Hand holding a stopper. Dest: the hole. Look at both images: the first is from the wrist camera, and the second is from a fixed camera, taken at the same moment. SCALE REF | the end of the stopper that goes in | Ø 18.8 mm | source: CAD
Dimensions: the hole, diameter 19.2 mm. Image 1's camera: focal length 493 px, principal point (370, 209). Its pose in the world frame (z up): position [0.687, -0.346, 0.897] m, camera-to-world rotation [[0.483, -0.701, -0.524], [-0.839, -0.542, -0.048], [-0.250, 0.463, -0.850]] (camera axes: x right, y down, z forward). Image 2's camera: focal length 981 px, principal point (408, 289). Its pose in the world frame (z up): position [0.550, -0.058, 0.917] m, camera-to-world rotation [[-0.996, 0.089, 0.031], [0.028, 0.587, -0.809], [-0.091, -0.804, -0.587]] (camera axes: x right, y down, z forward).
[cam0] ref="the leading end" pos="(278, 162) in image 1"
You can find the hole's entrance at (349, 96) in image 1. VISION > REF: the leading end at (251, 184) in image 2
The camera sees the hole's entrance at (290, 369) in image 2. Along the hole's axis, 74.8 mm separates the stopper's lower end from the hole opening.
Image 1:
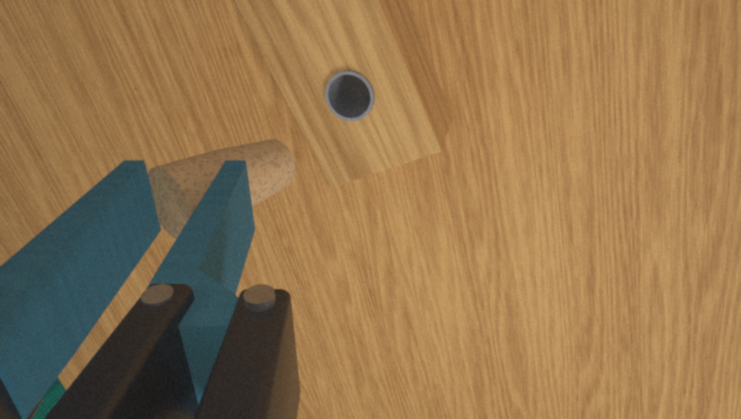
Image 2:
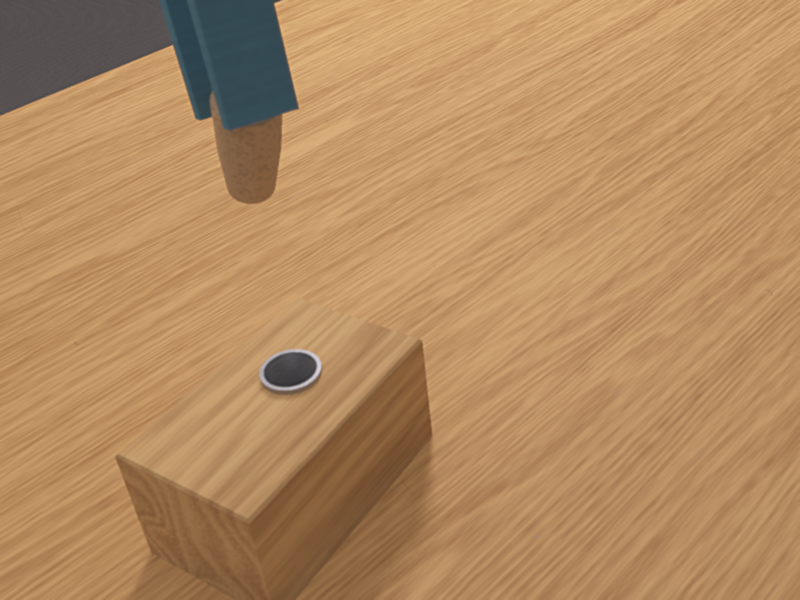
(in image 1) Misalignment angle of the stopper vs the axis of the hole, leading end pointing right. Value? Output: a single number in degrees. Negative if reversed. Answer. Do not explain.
24
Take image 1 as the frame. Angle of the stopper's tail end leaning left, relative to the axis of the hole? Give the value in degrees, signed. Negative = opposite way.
24
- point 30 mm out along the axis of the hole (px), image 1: (326, 117)
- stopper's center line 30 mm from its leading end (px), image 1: (193, 195)
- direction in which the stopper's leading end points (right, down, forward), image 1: [0.62, -0.35, 0.70]
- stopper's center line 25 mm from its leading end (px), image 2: (248, 129)
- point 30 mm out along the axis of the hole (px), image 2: (275, 301)
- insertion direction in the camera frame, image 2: [0.09, 0.80, 0.59]
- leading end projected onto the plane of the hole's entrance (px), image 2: (290, 369)
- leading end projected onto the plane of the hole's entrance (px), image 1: (349, 97)
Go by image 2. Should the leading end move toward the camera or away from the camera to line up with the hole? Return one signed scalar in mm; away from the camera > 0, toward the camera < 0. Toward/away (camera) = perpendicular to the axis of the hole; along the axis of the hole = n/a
0.0
